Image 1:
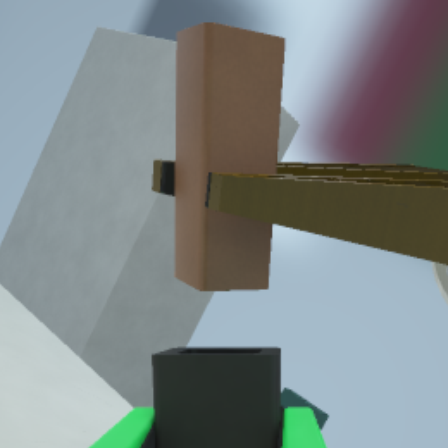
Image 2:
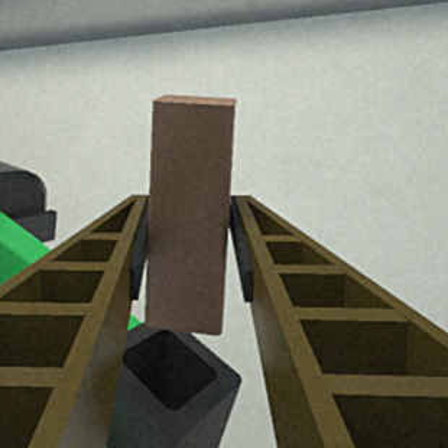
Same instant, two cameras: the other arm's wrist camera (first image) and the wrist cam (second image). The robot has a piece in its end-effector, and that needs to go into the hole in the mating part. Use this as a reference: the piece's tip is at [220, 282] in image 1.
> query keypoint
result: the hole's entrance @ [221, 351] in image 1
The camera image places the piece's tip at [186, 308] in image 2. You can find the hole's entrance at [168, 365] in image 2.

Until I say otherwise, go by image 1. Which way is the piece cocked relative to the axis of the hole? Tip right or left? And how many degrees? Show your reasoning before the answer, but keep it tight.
Tip at [220, 282]
30 mm back along its center line: [226, 126]
If it were straight, that would be at [217, 132]
The difference has a component of 8.8 px right
At about 5.08 px/mm, that's 8.8 / 5.08 = 1.7 mm
Its tail end leans asin(1.7 / 30) = 3° that way, so its tip points left
=> Left, 3 degrees

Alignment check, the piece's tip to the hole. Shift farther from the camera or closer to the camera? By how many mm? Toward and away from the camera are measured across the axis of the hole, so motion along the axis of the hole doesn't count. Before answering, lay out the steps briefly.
Image 1: tip at [220, 282], hole at [221, 351]
Image 2: tip at [186, 308], hole at [168, 365]
Let g be the gap along the axis, d the offset away from image 1's camera, and s the offset to the right in image 1
s ≈ 0.1 mm
In image 1 it looks 14.4 mm out along the axis: 1.0 g + 0.07 d = 14.4
In image 2 it looks 0.1 mm across the axis (right is positive): 0.93 d - 0.36 s = 0.1
Solving: g = 14.4 mm, d = 0.1 mm
=> Closer, 0.1 mm

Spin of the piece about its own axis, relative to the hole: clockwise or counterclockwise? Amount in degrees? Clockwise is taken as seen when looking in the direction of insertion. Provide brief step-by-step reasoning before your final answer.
Across its tip, its midline runs from [185, 283] to [253, 282]
Matched to the hole, that would run from [183, 279] to [257, 285]
So it's rolled about 31° counterclockwise
=> Counterclockwise, 31 degrees

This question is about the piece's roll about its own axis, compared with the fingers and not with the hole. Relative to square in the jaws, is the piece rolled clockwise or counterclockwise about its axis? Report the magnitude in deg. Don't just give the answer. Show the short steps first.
Across its tip, its midline runs from [185, 283] to [253, 282]
Square in the fingers, that would run from [187, 284] to [251, 281]
So it's rolled about 7° clockwise
=> Clockwise, 7 degrees

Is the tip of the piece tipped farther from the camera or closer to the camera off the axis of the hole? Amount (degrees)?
Farther, 13 degrees

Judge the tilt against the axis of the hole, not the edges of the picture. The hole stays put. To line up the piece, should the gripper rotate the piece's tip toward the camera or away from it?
Rotate the tip 13° toward the camera.
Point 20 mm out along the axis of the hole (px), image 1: [219, 255]
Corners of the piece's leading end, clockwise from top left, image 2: [157, 285], [225, 293], [222, 337], [142, 326]
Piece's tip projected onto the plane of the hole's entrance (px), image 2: [169, 365]
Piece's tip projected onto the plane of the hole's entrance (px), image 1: [222, 350]

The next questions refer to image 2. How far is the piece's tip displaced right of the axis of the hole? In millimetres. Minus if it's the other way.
0.1

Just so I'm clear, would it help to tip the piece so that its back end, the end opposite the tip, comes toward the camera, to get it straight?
Yes

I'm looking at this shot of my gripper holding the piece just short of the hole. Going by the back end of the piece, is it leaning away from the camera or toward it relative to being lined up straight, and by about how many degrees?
Away from the camera, 2°
